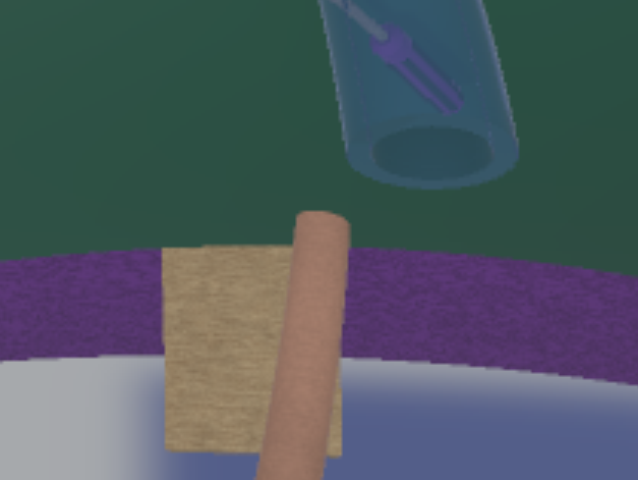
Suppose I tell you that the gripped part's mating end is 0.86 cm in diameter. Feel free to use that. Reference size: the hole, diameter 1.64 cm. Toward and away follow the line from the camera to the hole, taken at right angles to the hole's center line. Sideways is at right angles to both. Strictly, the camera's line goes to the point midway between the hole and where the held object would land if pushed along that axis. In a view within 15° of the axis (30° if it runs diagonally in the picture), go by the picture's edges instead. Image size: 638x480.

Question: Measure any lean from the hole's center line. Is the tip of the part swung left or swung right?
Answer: It's swung right.
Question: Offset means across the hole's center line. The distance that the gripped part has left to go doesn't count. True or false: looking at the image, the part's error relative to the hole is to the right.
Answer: False
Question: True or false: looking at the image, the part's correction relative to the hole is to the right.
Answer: True
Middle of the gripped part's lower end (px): (323, 222)
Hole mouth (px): (432, 155)
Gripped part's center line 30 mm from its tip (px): (293, 453)
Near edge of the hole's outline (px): (433, 126)
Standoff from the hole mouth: 9.6 mm
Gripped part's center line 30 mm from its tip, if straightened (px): (332, 459)
